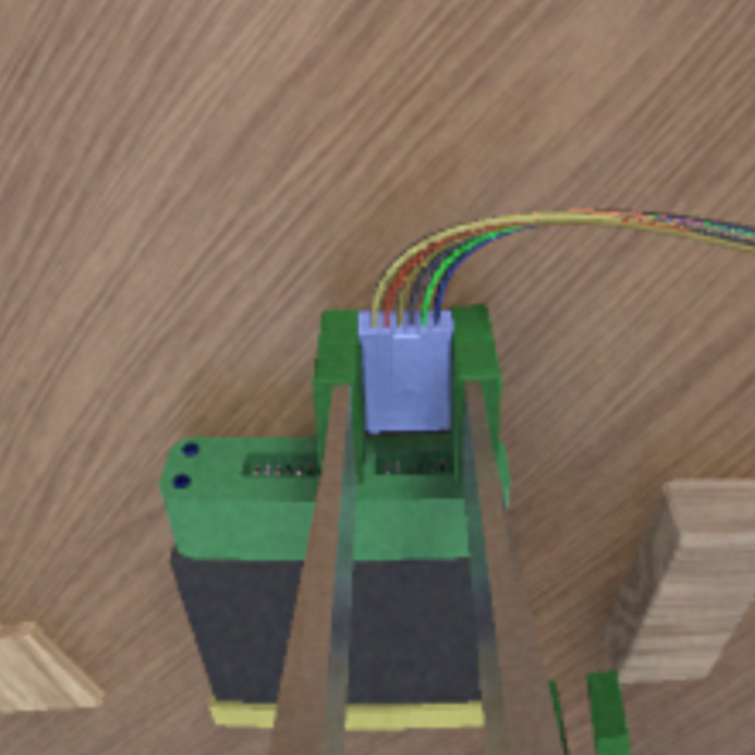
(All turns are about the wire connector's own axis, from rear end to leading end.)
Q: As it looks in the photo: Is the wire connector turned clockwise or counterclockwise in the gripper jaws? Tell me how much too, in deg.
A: 0°
